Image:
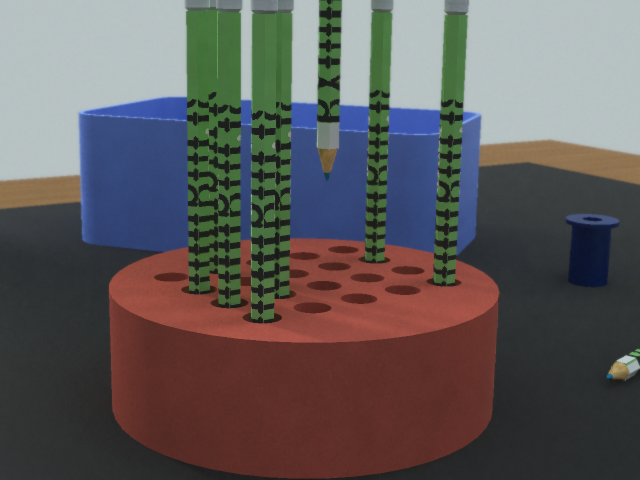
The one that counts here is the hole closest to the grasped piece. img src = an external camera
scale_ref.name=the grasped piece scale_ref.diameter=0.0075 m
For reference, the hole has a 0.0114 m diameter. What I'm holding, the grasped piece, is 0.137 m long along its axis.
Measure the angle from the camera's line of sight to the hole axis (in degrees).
75°
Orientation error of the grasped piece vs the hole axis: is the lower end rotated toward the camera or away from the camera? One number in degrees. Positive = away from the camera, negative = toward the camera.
0
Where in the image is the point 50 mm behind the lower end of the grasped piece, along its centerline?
(330, 17)
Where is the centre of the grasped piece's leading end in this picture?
(327, 180)
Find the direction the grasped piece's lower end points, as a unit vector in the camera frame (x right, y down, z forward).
[-0.02, 0.97, 0.22]
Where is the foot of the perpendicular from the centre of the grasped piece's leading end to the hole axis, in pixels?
(326, 180)
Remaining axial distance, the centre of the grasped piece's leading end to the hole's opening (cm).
3.41 cm
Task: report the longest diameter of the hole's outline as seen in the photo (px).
35 px
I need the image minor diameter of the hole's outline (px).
9 px
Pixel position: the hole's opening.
(324, 285)
